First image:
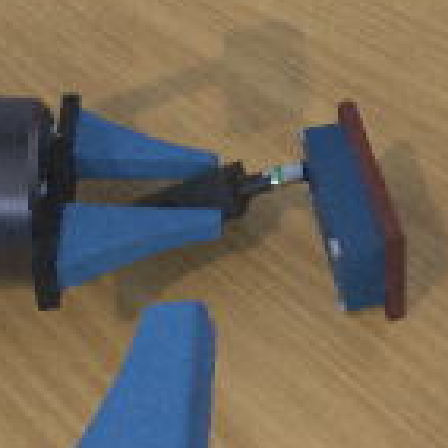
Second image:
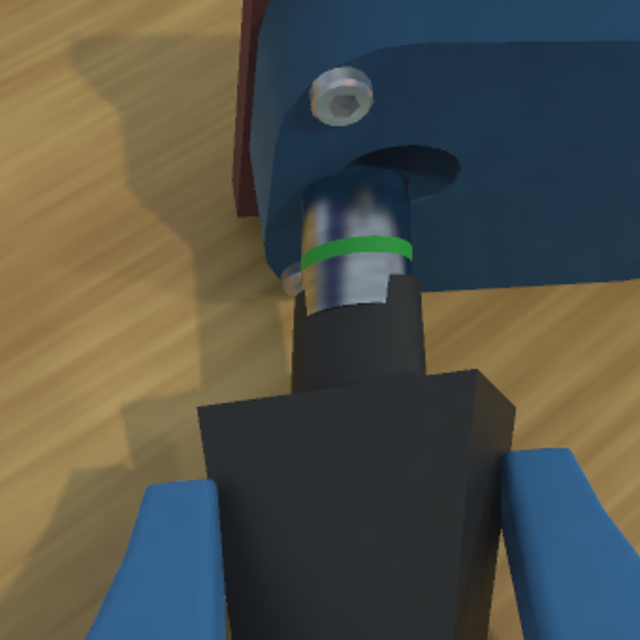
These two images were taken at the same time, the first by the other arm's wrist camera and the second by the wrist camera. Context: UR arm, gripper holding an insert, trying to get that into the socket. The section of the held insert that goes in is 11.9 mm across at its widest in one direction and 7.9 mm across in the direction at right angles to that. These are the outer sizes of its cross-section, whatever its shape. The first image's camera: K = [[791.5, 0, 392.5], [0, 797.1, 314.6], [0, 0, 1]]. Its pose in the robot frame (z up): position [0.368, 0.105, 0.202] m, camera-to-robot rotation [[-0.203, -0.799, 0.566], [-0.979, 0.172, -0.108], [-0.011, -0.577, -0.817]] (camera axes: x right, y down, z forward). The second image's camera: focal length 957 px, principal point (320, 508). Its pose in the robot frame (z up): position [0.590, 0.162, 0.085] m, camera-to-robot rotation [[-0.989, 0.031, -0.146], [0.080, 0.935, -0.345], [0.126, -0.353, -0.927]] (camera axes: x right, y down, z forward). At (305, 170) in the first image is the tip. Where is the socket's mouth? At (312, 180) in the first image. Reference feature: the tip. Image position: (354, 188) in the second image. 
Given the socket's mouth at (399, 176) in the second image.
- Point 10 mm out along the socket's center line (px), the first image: (283, 185)
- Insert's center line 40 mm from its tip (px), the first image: (197, 200)
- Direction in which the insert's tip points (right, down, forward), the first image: [0.97, -0.24, -0.08]
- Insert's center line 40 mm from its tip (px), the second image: (359, 570)
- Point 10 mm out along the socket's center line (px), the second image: (416, 256)
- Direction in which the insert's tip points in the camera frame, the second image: [-0.01, -0.99, 0.16]
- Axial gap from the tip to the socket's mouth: 1 mm
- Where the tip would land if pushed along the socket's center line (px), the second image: (352, 177)
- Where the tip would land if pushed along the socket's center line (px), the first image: (308, 169)
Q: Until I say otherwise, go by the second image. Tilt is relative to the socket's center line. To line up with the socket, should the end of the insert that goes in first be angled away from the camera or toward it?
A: away
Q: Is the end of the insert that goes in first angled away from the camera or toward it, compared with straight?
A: toward
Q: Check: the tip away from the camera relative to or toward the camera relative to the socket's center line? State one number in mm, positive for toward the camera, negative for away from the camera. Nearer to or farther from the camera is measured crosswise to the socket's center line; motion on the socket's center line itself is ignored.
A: 2
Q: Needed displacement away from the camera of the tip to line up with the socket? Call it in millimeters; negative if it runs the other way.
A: 2
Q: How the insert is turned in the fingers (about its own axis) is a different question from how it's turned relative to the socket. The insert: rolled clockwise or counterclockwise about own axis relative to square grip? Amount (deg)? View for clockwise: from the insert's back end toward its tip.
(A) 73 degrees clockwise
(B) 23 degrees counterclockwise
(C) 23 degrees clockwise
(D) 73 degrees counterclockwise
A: B
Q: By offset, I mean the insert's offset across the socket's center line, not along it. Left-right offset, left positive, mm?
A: 5 mm
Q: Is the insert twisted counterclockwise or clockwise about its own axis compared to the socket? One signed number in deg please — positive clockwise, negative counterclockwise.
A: -33
